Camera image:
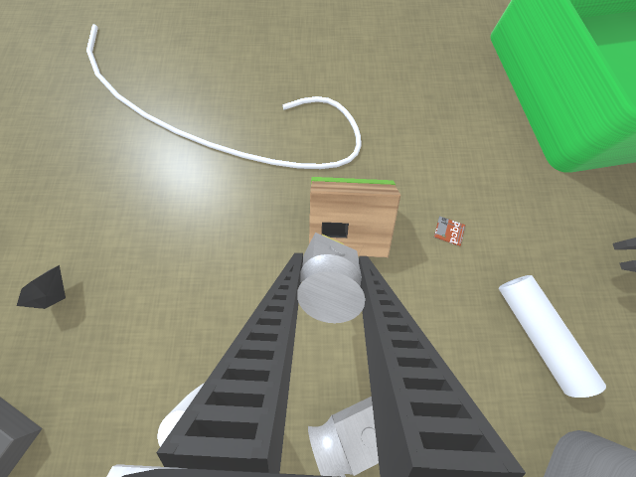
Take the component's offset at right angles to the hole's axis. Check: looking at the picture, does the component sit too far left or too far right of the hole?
Too far left

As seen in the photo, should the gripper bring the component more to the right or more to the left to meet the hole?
It should bring it more to the right.

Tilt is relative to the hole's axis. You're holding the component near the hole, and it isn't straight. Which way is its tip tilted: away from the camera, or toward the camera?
away

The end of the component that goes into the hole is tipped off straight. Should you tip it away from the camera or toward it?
toward

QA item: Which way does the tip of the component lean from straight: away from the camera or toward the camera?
The tip leans 5° away from the camera.

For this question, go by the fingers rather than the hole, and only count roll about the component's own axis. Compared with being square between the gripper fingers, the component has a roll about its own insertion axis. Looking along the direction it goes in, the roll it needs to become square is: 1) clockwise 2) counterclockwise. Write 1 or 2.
2

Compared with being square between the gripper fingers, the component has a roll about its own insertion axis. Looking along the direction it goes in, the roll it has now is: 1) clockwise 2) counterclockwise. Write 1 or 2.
1

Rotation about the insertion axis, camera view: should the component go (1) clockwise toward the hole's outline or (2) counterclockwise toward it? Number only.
2

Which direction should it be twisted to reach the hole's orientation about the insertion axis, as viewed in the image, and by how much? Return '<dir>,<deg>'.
counterclockwise,23

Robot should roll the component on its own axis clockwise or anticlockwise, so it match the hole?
anticlockwise
